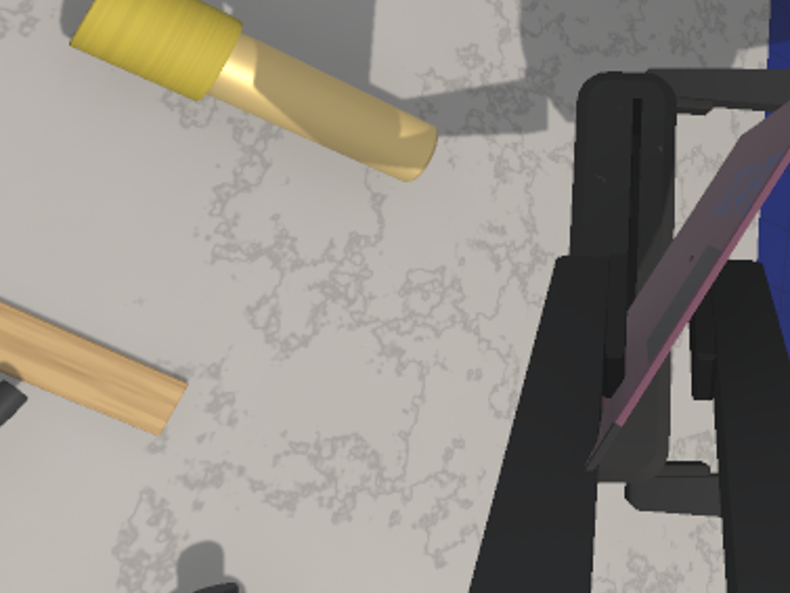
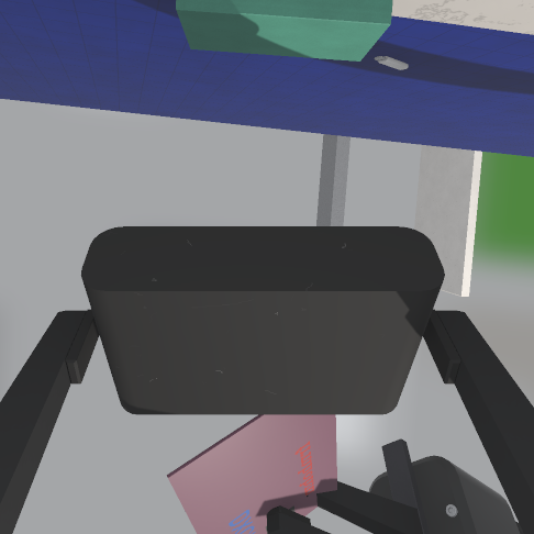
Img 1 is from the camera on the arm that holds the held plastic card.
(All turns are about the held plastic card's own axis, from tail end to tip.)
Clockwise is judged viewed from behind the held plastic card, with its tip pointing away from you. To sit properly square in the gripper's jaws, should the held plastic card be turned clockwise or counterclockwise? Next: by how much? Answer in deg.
32° counterclockwise
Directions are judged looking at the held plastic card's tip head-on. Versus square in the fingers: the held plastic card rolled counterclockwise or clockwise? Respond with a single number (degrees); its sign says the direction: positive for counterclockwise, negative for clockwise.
32
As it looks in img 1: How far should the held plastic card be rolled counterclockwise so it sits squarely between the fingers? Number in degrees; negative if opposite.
32
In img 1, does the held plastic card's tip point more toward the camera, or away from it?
Away
